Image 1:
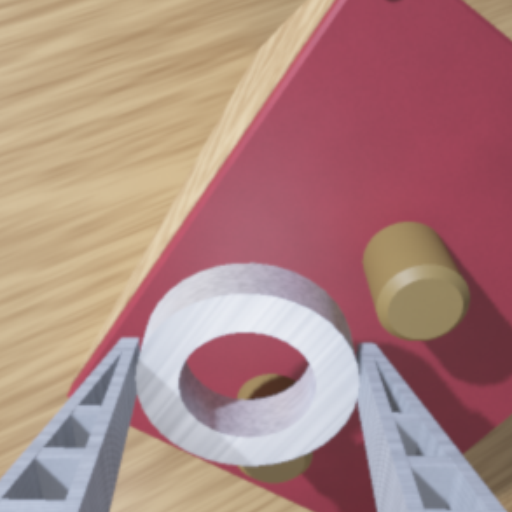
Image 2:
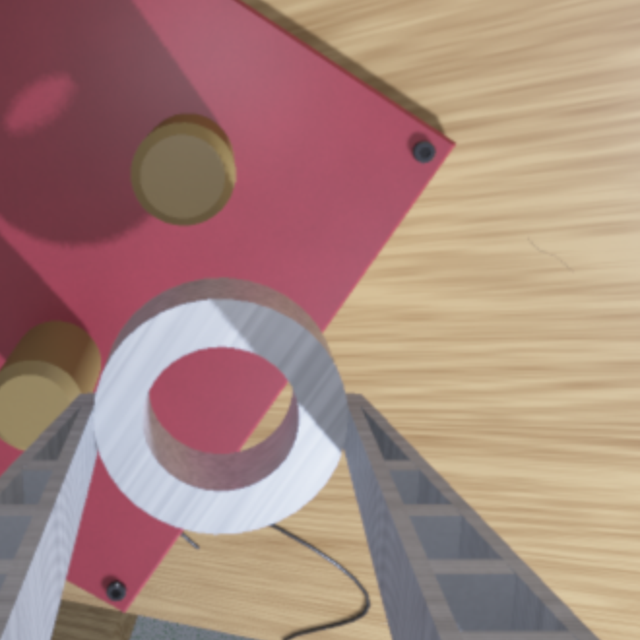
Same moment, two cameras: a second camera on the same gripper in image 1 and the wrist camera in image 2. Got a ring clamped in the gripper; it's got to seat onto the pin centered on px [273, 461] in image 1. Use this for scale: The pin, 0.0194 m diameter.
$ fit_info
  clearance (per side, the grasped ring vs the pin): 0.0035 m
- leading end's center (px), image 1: (248, 351)
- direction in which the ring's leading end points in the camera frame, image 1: [0.02, -0.50, 0.86]
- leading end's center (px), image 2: (220, 388)
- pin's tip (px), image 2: (182, 176)
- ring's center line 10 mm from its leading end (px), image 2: (220, 417)
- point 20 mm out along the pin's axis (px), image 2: (175, 200)
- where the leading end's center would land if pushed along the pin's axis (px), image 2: (220, 374)
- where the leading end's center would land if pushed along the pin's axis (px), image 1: (248, 335)
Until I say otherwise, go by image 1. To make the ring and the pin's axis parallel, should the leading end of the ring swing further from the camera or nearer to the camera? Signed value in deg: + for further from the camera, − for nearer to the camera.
0
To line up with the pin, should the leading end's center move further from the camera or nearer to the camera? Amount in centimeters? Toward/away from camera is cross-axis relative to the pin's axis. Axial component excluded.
further, 3.86 cm
